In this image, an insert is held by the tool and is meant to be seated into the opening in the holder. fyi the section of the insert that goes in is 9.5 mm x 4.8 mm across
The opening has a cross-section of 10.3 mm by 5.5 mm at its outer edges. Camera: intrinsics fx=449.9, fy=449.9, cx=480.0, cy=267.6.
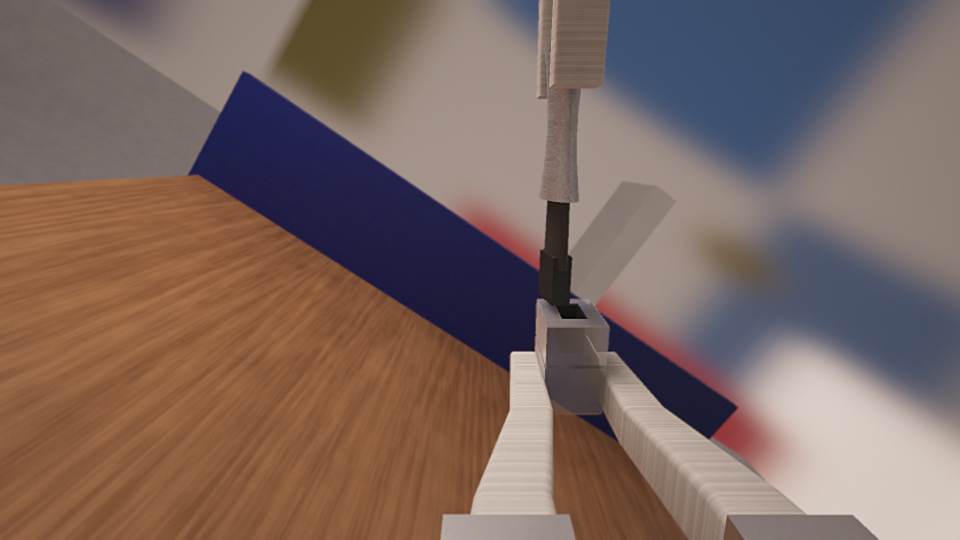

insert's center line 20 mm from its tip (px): (557, 221)
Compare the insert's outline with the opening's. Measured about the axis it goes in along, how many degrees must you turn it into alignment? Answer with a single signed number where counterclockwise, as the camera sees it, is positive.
-12 degrees
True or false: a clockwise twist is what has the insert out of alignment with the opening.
False
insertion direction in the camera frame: [0.00, 0.97, 0.26]
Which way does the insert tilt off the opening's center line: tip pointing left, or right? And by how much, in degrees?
0°
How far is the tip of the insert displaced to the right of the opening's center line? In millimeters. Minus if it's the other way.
-4.4
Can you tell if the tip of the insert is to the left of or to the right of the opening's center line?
left
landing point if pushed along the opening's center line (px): (553, 307)
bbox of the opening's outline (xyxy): [556, 304, 585, 318]
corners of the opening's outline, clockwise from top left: (556, 304), (577, 304), (585, 318), (563, 318)
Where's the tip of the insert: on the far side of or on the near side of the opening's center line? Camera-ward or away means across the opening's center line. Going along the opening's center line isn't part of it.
far side
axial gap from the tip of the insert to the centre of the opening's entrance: 2.3 mm
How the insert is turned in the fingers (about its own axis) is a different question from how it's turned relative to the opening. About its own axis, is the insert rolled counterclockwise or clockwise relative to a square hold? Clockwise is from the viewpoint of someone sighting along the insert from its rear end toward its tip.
counterclockwise
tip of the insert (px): (553, 299)
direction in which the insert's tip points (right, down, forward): [0.00, 0.97, 0.26]
